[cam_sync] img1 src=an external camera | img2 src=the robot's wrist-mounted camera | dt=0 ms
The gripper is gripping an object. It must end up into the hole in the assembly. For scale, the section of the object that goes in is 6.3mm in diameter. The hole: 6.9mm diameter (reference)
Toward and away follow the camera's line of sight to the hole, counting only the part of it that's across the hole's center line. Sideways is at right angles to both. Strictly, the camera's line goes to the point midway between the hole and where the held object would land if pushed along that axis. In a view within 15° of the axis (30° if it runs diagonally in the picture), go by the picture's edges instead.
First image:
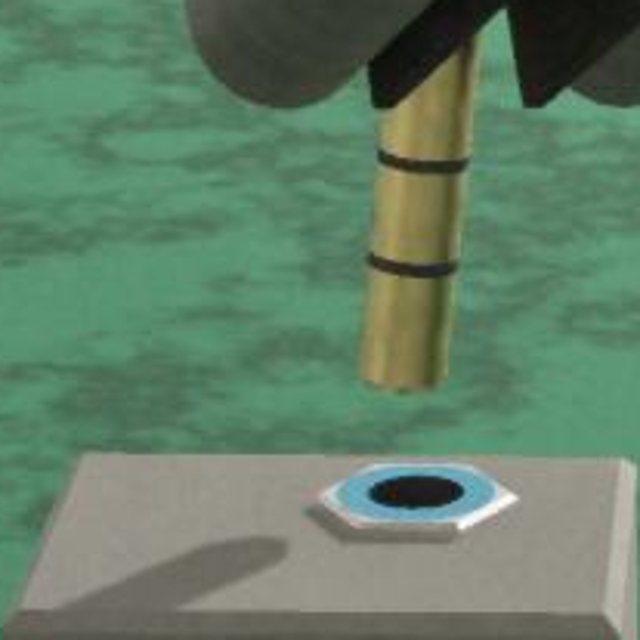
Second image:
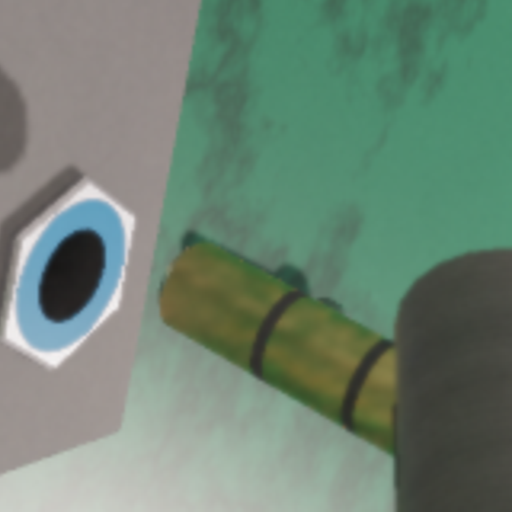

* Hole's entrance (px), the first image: (415, 492)
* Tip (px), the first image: (399, 386)
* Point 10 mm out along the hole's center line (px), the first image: (414, 359)
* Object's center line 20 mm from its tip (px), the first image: (427, 115)
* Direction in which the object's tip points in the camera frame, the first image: [-0.13, 0.97, 0.22]
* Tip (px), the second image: (178, 278)
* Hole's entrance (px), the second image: (72, 275)
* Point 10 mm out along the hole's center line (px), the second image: (177, 323)
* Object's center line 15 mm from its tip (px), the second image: (349, 374)
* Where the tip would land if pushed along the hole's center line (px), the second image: (110, 248)
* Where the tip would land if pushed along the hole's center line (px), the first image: (400, 474)
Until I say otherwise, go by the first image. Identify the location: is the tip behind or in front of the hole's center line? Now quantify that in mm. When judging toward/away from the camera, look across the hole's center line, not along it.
Behind, 4 mm
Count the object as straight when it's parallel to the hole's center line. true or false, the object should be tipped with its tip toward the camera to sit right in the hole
false
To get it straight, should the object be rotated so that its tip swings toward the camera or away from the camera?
Away from the camera
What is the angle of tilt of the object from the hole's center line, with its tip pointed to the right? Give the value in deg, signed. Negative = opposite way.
-6
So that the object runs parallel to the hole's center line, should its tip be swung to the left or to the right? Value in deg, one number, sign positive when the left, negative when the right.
-6
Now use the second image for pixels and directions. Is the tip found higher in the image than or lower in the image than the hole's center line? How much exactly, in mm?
Higher, 3 mm
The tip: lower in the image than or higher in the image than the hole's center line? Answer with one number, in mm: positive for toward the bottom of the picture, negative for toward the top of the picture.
-3
